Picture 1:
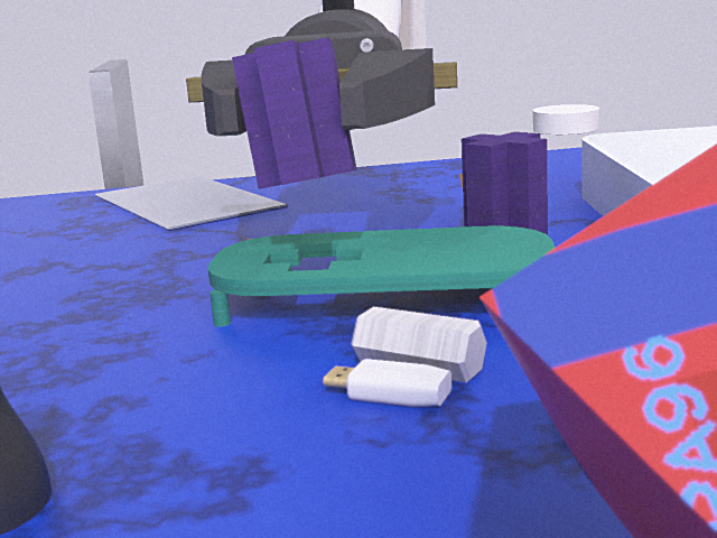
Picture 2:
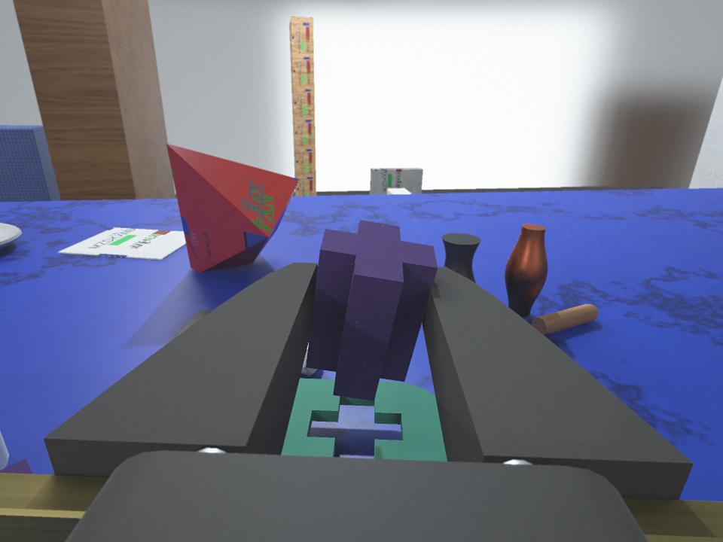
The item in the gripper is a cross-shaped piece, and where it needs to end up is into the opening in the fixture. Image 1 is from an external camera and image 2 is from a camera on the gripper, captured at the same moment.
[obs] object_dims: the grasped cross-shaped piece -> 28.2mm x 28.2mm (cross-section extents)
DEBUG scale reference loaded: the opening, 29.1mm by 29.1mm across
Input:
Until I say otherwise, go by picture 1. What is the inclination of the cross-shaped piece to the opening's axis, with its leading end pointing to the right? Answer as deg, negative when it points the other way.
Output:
6

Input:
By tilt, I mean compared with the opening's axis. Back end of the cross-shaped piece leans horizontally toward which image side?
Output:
Left

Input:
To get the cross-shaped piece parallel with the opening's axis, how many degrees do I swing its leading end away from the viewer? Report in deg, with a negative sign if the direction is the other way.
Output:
11

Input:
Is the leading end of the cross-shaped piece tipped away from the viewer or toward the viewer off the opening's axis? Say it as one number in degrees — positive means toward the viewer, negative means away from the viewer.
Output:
11

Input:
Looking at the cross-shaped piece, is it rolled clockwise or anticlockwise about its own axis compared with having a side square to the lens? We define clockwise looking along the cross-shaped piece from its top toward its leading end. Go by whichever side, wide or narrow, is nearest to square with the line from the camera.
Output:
clockwise

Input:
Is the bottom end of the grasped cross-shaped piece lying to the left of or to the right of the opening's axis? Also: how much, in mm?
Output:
0 mm

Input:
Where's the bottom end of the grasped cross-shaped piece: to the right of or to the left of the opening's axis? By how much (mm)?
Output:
0 mm

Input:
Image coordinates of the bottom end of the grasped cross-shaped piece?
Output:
(308,179)

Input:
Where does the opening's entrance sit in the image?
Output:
(314,256)

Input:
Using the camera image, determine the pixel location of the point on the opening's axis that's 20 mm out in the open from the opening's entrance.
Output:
(308,191)

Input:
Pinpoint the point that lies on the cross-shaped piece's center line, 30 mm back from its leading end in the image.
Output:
(288,77)

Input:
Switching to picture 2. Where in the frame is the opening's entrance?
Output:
(355,424)

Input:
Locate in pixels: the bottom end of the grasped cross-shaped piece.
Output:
(356,361)

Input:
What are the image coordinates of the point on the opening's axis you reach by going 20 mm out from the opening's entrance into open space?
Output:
(356,370)

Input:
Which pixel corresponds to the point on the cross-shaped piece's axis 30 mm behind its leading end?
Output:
(373,275)

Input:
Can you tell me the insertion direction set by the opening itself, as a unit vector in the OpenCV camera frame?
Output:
[-0.02, 0.93, 0.38]

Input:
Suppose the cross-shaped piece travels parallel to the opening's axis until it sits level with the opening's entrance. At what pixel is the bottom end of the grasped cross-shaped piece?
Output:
(355,424)

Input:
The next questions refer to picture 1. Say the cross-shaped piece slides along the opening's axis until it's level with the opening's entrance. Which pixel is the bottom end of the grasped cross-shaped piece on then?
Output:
(314,256)
